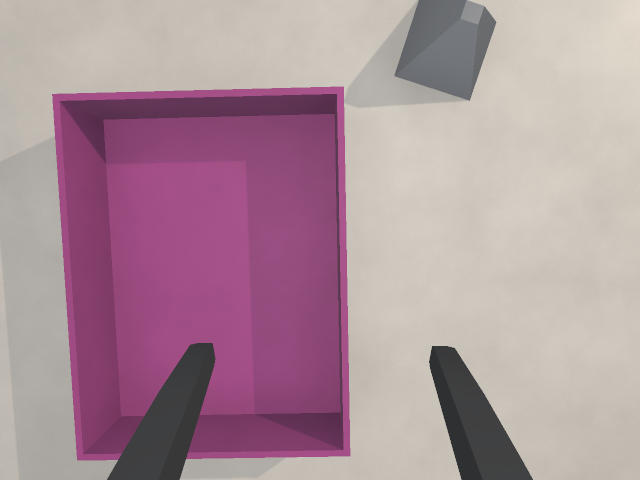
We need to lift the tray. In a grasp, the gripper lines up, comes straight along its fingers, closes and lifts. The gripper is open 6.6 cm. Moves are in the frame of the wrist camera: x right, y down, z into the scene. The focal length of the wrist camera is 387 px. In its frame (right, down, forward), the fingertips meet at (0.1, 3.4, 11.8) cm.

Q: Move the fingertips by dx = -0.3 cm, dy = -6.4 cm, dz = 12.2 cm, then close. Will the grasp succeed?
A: Yes.

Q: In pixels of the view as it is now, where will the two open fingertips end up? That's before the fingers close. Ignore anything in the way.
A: (263, 192) and (369, 192)

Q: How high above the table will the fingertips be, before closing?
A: 2.9 cm
